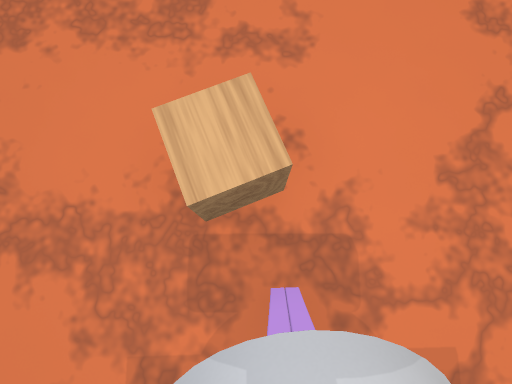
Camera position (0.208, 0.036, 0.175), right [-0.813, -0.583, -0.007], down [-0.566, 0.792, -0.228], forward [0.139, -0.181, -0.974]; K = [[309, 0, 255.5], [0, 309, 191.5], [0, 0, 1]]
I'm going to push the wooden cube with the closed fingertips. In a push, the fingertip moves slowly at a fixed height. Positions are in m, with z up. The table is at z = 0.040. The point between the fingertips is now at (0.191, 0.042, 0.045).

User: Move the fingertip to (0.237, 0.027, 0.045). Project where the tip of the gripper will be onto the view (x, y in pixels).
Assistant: (215, 205)

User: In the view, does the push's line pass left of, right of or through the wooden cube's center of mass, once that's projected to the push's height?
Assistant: Left of it

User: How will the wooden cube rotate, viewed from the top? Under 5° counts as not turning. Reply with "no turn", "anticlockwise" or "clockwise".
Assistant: clockwise

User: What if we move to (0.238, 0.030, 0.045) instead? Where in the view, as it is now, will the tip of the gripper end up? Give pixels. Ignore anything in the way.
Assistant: (209, 210)

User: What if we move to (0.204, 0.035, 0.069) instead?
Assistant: (268, 267)

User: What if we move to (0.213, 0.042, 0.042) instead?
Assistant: (240, 267)

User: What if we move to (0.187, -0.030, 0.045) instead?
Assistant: (385, 165)
